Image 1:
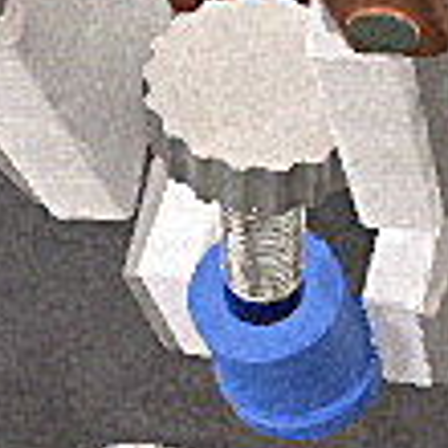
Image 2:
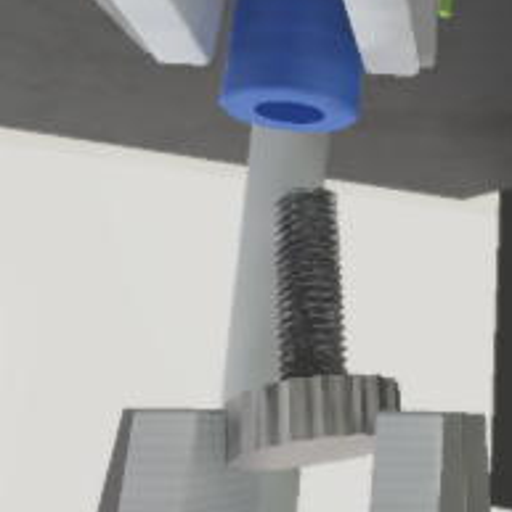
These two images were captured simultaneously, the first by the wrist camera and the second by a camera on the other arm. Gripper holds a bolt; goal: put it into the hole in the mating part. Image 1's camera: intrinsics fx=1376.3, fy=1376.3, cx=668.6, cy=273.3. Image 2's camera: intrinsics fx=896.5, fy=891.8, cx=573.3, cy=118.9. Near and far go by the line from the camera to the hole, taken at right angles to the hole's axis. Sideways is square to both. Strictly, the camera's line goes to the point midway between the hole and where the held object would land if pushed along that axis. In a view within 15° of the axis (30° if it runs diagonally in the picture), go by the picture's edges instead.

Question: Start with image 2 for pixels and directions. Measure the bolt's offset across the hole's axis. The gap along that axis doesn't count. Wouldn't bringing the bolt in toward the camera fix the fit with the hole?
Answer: Yes
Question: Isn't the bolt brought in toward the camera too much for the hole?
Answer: No
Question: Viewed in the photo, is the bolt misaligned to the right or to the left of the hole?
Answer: Right
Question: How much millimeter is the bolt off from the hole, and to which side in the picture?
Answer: 3 mm to the right
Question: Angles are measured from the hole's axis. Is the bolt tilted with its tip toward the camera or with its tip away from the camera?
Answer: It's tilted 11° with its tip away from the camera.
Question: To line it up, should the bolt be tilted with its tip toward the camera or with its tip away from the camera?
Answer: Tilt it 11° with its tip toward the camera.
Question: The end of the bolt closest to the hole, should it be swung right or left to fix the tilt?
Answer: It should be swung right.
